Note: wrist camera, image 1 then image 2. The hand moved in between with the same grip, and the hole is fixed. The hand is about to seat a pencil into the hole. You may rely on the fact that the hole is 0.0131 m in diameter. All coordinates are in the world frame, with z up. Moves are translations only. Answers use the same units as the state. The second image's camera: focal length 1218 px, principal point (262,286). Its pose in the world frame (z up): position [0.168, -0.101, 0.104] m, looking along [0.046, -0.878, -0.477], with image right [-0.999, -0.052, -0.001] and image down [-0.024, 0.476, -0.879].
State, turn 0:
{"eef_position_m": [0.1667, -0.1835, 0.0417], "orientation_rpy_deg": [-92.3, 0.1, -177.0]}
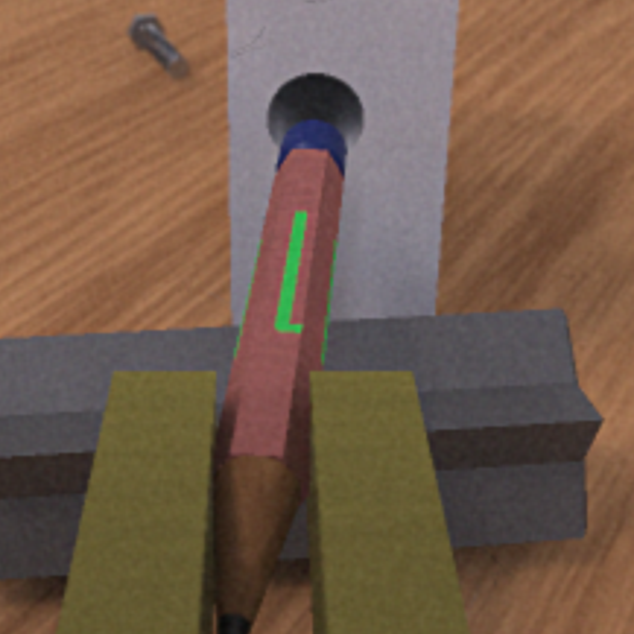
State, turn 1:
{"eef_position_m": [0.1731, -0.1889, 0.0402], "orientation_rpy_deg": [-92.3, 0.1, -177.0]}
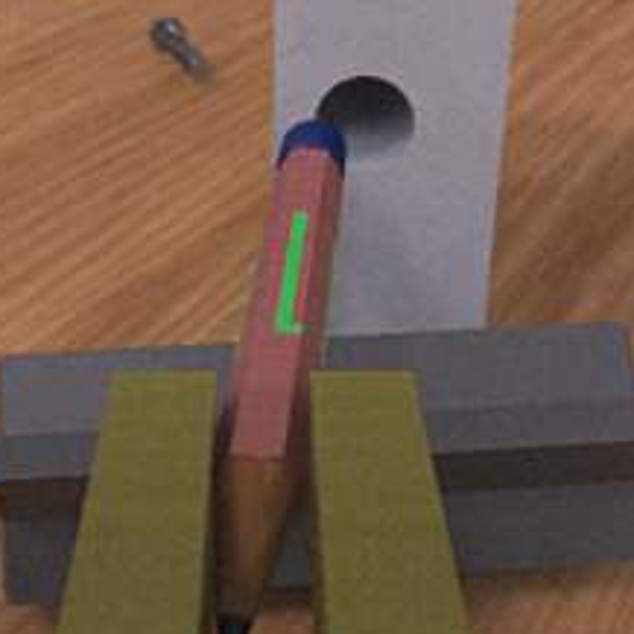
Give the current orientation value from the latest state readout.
[-92.3, 0.1, -177.0]

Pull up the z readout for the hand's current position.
0.0402 m
